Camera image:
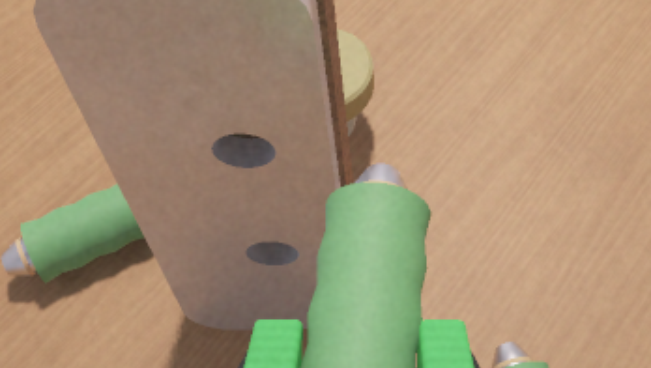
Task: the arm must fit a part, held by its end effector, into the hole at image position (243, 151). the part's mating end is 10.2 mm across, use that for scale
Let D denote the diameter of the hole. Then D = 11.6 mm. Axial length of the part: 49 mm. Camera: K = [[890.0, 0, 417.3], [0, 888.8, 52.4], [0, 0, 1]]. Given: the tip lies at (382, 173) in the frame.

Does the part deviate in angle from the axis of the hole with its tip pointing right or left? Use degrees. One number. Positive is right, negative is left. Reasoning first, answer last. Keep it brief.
Tip at (382, 173)
30 mm back along its center line: (362, 347)
If it were straight, that would be at (381, 351)
The difference has a component of 19.5 px left
At about 6.9 px/mm, that's 19.5 / 6.9 = 2.8 mm
Its tail end leans asin(2.8 / 30) = 5° that way, so its tip points right
Answer: +5

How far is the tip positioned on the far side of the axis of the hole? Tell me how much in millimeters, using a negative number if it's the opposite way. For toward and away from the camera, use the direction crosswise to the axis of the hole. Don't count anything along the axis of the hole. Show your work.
Tip at (382, 173), hole at (243, 151)
Gap along the axis ≈ 11.5 mm
Pushed straight in, it lands at (383, 116)
Its miss has a component of 42.7 px closer to the camera
Scale that way ≈ 3.1 px/mm
Offset = 42.7 / 3.1 = 13.8 mm
Answer: -13.8

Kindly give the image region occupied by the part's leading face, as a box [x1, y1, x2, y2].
[365, 163, 399, 182]

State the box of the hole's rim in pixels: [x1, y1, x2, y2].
[211, 133, 275, 167]

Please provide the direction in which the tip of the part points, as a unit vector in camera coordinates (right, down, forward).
[0.07, -0.75, 0.66]

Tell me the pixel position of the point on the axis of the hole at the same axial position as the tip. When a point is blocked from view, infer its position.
(236, 206)
